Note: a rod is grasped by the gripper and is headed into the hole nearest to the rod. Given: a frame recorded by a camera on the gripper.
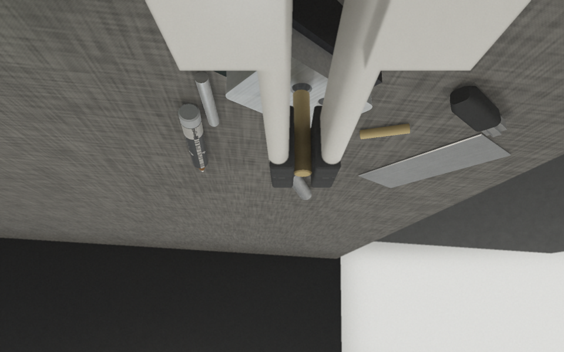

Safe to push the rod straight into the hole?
Yes. It's lined up and straight, so push it straight in.

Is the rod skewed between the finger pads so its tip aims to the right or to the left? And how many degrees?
0.0°

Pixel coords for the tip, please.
[301, 93]

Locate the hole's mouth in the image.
[301, 89]

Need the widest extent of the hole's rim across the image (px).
18

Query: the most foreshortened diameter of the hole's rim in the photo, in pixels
10

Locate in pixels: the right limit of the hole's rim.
[310, 88]

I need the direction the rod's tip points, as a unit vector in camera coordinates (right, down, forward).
[0.00, -0.95, 0.31]

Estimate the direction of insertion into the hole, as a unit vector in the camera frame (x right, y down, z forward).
[-0.02, -0.95, 0.30]

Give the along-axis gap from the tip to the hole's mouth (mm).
2

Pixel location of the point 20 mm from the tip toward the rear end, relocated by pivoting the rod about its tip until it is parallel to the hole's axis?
[302, 141]

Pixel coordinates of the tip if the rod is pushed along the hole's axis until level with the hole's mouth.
[301, 89]
